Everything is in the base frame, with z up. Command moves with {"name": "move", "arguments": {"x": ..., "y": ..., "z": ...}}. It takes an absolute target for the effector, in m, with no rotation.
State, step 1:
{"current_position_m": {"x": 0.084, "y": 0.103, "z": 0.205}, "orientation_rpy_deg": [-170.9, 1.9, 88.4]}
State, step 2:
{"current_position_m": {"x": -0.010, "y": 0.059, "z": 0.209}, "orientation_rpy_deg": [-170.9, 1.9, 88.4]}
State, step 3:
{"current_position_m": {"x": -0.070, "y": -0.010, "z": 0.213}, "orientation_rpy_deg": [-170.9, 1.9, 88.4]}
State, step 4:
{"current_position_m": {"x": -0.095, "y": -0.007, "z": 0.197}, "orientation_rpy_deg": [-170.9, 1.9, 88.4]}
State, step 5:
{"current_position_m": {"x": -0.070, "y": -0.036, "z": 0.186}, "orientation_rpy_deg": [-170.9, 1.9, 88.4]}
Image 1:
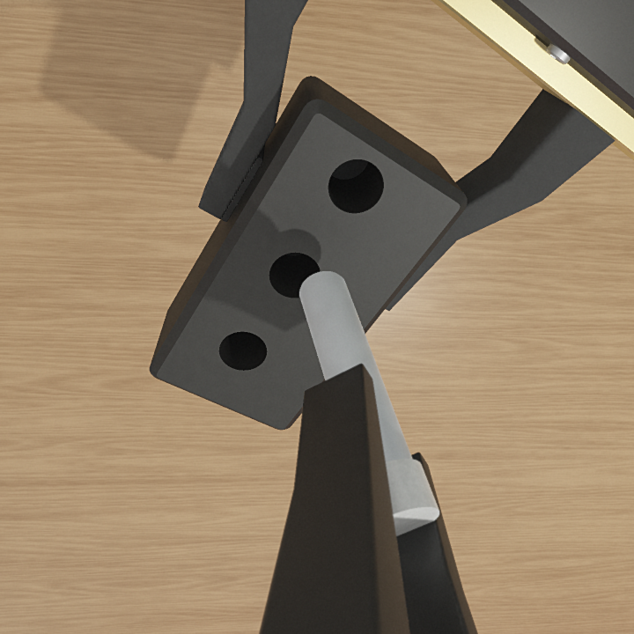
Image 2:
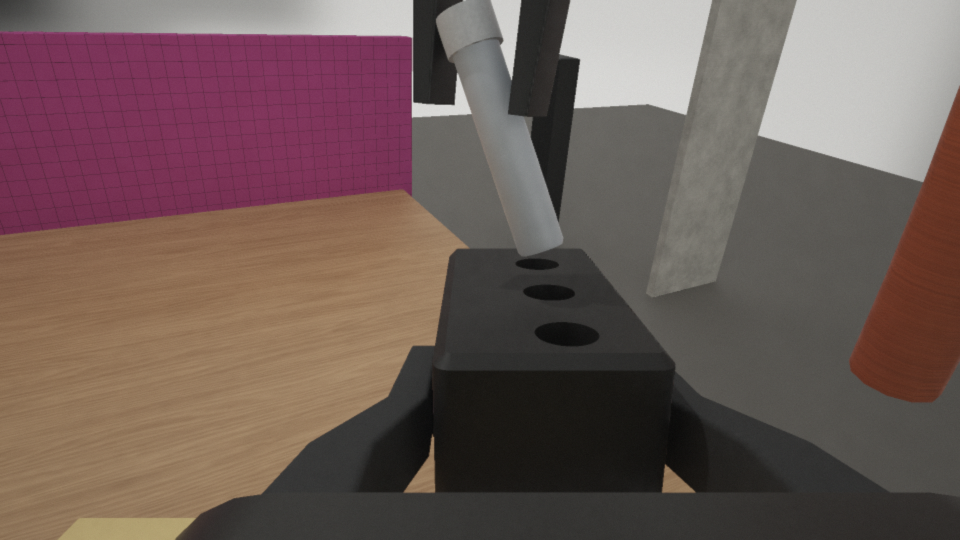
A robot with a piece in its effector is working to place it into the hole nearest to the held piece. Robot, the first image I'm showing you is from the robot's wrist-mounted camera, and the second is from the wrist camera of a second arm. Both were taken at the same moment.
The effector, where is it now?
{"x": -0.070, "y": -0.036, "z": 0.186}

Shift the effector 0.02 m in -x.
{"name": "move", "arguments": {"x": -0.090, "y": -0.036, "z": 0.186}}

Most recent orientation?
[-170.9, 1.9, 88.4]
